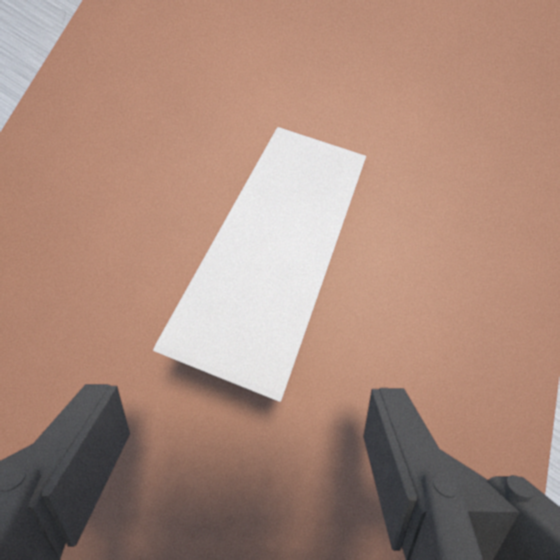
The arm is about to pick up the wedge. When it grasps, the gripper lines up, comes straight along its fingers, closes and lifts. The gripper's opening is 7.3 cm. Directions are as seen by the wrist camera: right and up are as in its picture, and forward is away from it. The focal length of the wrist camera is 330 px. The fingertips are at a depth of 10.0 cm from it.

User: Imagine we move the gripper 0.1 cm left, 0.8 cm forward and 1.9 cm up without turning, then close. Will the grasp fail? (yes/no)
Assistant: no

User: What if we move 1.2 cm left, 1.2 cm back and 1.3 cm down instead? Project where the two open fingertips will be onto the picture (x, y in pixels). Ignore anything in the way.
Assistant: [58, 477] and [334, 481]

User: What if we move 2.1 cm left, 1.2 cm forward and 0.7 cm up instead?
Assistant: [79, 375] and [294, 378]

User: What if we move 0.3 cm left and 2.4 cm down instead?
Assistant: [116, 488] and [357, 491]

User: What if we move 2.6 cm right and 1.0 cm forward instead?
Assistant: [216, 398] and [436, 401]

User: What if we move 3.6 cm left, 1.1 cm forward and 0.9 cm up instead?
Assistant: [34, 369] and [252, 372]
